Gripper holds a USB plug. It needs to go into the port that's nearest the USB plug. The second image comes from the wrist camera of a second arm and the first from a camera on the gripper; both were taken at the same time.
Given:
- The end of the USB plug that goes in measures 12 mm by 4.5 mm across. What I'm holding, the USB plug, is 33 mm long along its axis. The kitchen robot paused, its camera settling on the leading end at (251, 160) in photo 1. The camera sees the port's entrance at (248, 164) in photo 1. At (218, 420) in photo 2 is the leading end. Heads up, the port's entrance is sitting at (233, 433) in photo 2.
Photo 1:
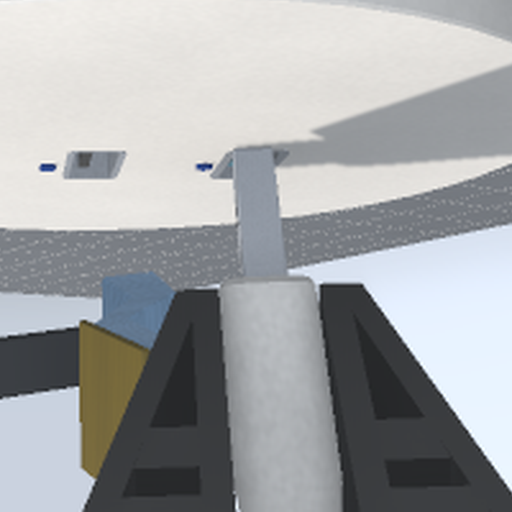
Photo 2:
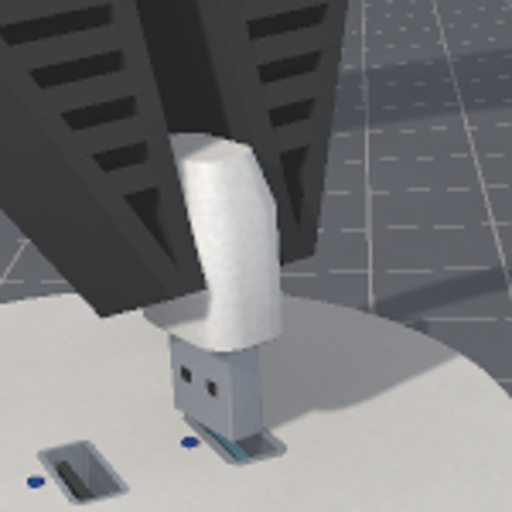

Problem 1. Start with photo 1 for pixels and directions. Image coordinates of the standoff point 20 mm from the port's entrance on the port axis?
(269, 385)
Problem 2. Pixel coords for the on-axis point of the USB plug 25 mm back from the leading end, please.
(281, 453)
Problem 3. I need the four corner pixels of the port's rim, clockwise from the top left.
(236, 151), (281, 151), (258, 176), (217, 177)
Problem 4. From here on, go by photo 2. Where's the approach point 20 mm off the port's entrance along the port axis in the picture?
(222, 270)
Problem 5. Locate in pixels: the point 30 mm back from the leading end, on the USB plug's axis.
(199, 174)
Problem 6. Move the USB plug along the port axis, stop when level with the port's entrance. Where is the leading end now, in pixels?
(218, 421)
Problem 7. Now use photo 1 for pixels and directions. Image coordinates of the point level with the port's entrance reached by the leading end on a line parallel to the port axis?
(251, 158)
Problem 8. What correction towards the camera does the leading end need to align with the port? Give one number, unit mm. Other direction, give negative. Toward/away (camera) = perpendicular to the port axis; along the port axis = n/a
-3.4
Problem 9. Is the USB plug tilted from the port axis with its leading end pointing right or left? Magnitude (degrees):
0°
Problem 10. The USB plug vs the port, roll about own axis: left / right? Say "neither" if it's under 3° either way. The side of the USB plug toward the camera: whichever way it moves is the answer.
left
